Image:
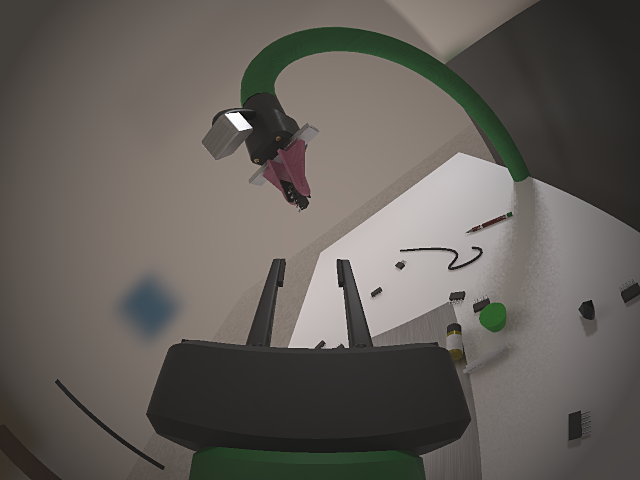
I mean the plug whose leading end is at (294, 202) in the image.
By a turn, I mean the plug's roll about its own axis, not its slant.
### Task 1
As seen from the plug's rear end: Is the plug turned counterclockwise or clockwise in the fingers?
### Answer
Counterclockwise
